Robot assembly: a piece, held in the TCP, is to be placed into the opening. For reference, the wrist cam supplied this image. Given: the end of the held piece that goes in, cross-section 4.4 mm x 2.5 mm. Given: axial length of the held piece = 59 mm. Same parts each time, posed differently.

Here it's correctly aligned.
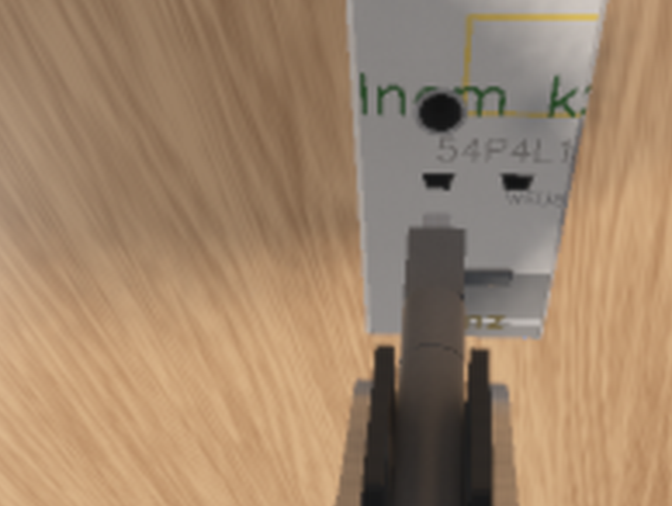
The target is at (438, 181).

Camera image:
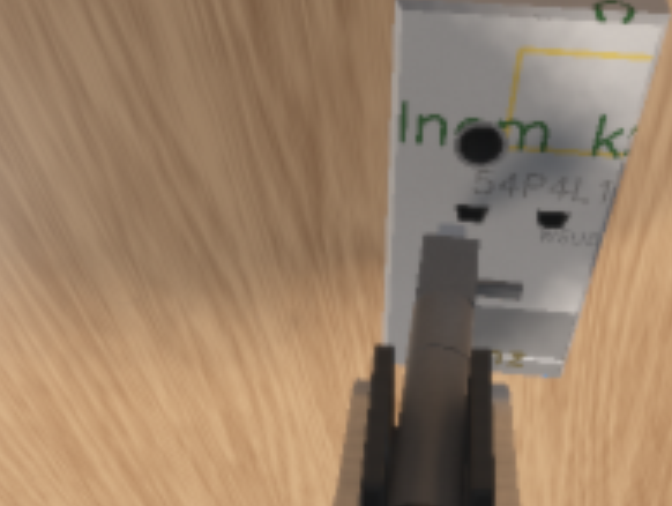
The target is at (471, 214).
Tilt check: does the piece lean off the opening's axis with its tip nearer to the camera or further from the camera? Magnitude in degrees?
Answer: 2° further

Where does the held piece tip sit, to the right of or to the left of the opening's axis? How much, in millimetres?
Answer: 3.1 mm left

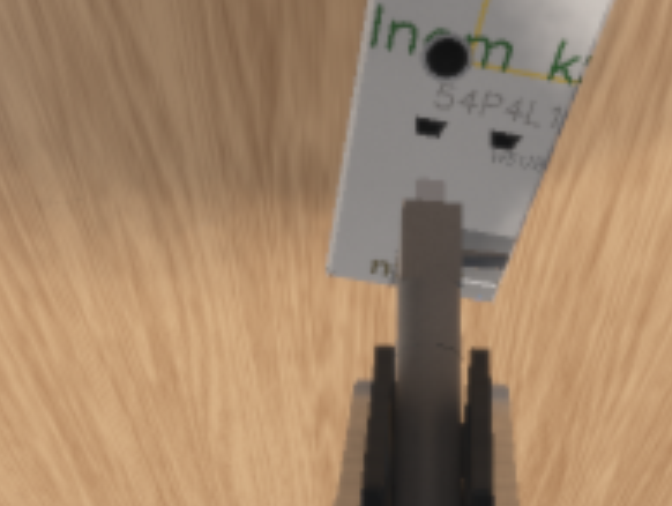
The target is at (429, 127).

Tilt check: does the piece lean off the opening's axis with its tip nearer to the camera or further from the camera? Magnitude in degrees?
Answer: 11° nearer

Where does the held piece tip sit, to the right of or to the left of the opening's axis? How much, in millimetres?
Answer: 0.4 mm right

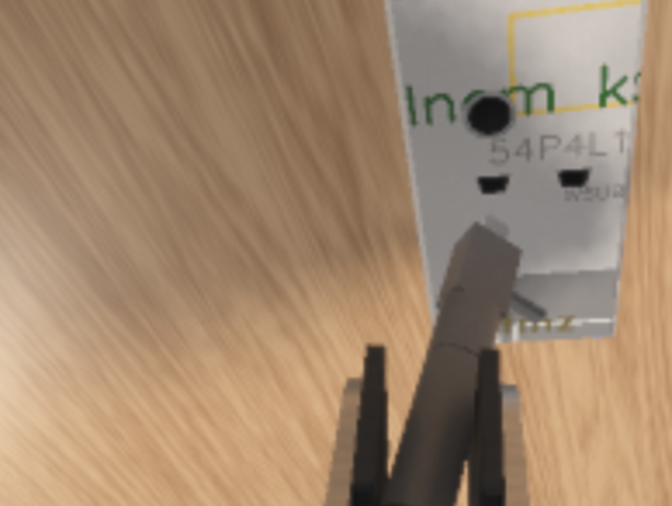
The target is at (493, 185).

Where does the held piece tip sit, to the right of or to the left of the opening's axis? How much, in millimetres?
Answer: 0.0 mm

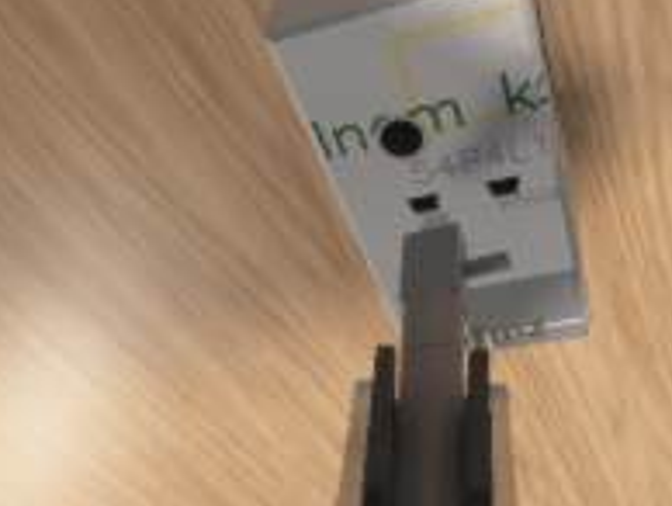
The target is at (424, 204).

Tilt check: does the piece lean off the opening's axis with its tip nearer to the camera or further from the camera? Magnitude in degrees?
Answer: 0°

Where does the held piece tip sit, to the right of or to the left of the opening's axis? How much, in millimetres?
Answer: 2.0 mm right

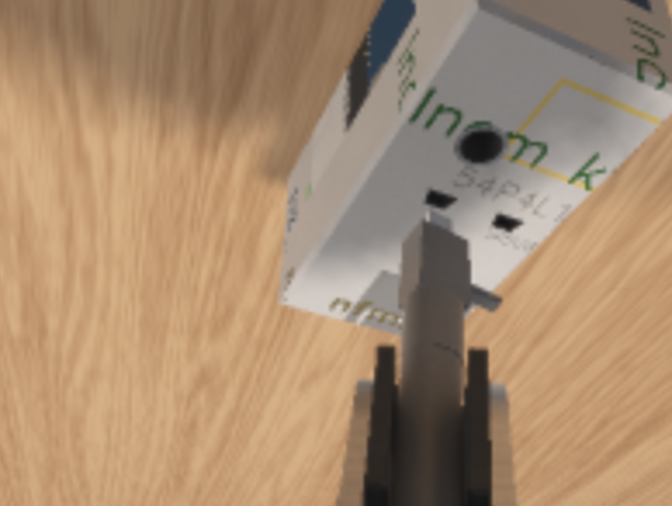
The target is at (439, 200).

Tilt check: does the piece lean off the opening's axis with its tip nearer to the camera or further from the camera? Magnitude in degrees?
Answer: 8° further

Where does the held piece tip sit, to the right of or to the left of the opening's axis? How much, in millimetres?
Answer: 0.5 mm left

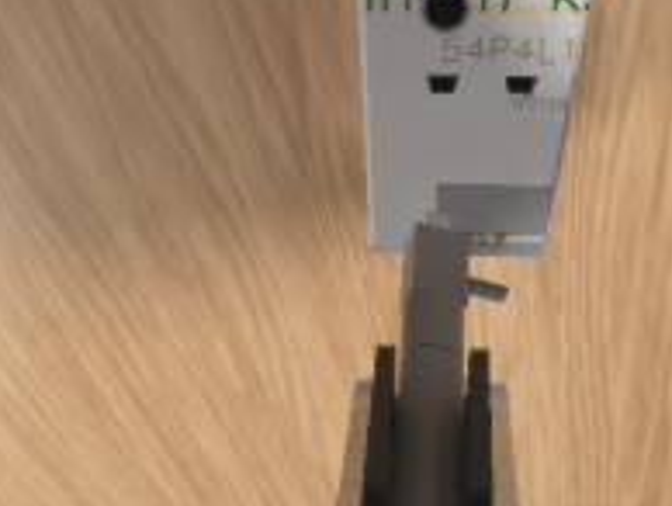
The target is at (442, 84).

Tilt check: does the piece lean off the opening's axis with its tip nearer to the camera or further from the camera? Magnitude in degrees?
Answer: 0°

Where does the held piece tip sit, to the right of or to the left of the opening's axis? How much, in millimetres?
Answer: 0.2 mm left

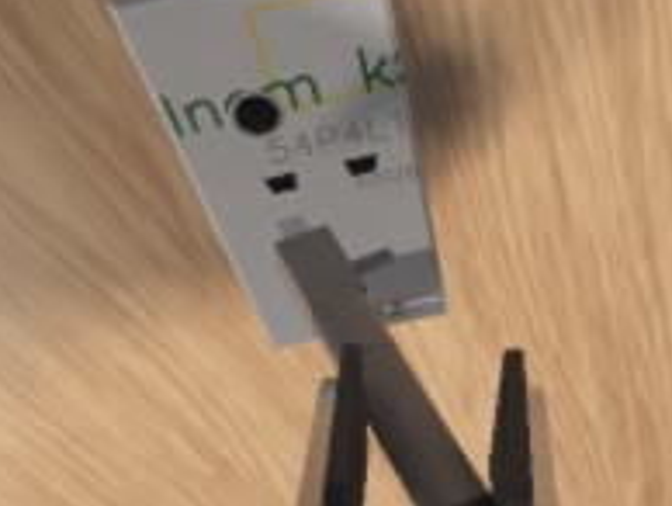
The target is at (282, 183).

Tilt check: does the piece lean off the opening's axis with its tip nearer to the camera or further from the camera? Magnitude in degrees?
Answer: 1° nearer

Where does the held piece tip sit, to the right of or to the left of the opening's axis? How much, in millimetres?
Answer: 0.6 mm right
